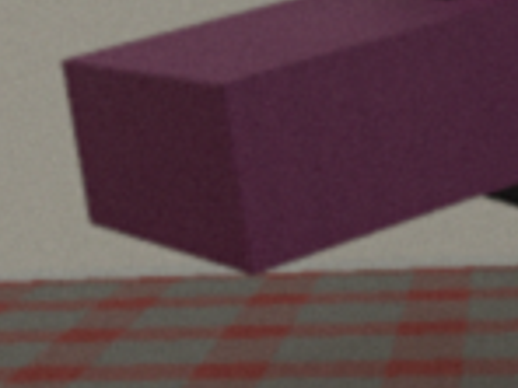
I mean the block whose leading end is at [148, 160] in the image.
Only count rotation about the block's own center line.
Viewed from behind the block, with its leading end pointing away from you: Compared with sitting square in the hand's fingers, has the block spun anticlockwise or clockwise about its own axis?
Clockwise

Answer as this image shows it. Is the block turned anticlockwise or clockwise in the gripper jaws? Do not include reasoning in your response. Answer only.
Anticlockwise
